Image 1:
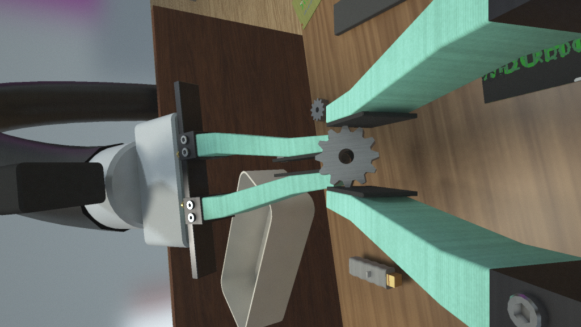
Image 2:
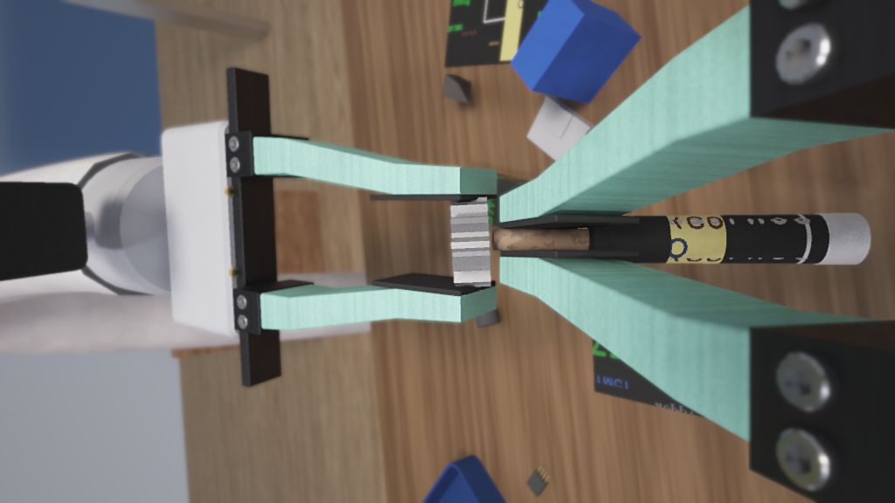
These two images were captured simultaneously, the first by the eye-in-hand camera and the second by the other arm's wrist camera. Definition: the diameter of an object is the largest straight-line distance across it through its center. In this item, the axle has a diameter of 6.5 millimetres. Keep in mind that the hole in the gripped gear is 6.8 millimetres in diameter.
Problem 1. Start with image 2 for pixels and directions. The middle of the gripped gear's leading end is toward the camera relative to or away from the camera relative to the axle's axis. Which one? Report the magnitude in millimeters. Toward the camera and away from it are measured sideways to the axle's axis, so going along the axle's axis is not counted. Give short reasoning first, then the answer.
Leading end at (488, 241), axle at (492, 240)
Gap along the axis ≈ 1.4 mm
Pushed straight on, it lands at (493, 241)
Its miss has a component of 0.5 px away from the camera
Scale that way ≈ 0.2 px/mm
Offset = 0.5 / 0.2 = 2.5 mm
Final answer: away, 2.5 mm
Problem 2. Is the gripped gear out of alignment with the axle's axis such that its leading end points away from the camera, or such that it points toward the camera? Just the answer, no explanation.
away
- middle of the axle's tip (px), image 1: (343, 159)
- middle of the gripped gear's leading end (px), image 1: (348, 157)
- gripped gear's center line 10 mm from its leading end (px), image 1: (346, 156)
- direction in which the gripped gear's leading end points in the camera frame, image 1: [0.27, 0.05, 0.96]
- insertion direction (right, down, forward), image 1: [0.19, 0.01, 0.98]
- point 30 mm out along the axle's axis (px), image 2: (396, 240)
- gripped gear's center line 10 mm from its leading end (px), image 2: (456, 243)
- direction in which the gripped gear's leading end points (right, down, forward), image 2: [1.00, -0.04, -0.07]
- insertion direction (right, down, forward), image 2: [0.99, 0.00, -0.15]
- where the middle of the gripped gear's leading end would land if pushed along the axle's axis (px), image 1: (349, 157)
